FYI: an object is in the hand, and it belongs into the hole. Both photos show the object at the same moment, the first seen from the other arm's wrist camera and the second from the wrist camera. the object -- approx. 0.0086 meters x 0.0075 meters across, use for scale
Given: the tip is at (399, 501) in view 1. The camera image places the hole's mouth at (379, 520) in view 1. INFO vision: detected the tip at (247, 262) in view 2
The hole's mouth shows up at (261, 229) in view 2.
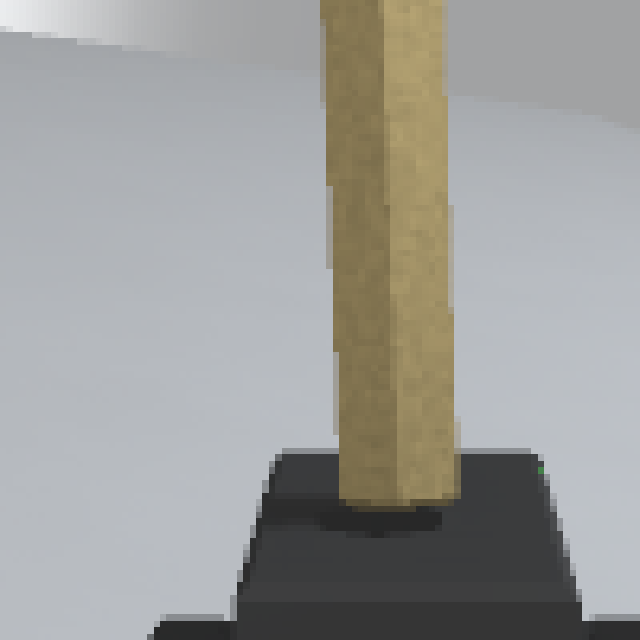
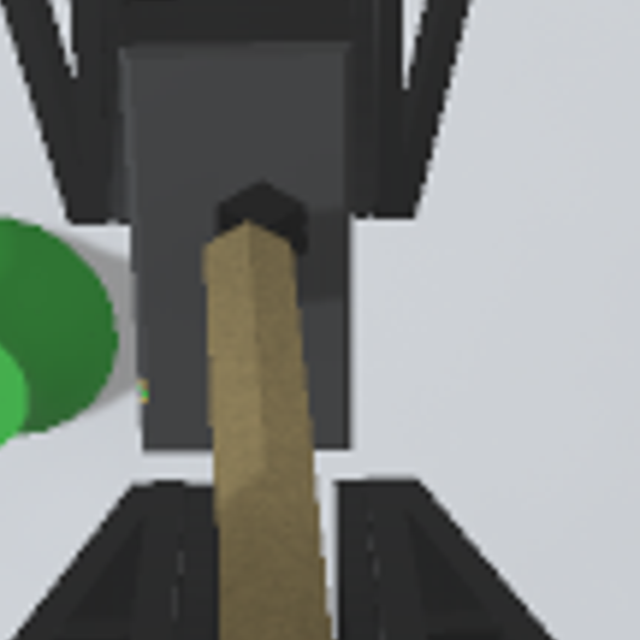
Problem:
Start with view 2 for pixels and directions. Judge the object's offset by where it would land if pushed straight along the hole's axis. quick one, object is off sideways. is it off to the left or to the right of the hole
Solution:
to the left
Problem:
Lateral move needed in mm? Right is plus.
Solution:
1 mm
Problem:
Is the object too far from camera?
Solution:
Yes
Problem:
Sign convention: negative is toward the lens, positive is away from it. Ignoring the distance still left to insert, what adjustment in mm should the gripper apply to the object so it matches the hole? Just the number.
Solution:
-3
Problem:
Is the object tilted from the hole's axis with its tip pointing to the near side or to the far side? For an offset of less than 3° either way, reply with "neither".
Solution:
Near side
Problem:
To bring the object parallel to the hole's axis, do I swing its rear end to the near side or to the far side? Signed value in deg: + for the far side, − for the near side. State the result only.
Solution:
-6
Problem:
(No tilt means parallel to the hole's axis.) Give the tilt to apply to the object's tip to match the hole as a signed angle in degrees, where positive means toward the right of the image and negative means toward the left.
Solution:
+2°
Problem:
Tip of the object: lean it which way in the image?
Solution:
Right
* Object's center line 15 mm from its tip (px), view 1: (391, 264)
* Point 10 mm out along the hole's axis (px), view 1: (378, 362)
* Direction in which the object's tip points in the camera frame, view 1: [0.03, 0.98, 0.17]
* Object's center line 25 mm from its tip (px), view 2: (259, 425)
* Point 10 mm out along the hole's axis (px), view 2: (262, 277)
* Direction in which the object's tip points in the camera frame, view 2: [-0.03, -0.59, 0.81]
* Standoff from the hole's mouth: 1 mm
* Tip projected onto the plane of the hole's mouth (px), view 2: (247, 260)
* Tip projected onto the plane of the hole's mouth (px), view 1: (399, 510)
